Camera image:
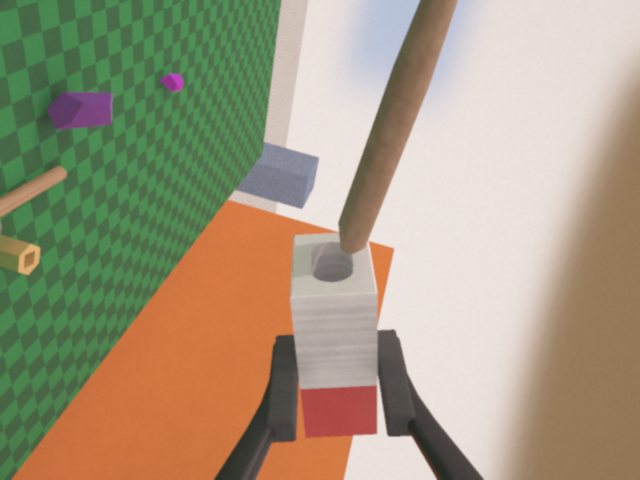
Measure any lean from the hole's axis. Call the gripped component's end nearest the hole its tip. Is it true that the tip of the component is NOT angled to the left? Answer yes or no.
no

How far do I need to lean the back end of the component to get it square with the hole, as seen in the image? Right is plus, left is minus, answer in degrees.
-20°

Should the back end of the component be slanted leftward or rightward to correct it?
It should be slanted leftward.

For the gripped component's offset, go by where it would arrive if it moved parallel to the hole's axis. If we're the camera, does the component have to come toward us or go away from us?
toward us

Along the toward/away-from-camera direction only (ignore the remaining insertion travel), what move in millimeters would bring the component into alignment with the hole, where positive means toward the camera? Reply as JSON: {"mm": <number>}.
{"mm": 3.5}

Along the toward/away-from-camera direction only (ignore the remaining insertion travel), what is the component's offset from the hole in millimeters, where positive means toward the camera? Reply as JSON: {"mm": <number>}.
{"mm": -3.5}

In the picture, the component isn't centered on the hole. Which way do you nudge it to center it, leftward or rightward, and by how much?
Leftward, 5.0 mm
